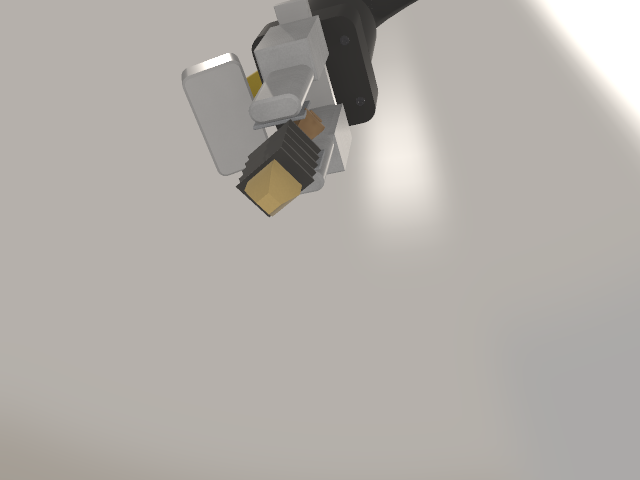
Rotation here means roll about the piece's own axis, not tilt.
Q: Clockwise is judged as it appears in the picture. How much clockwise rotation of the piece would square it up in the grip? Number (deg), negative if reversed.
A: 28
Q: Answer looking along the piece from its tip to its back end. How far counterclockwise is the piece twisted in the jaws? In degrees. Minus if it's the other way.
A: 28
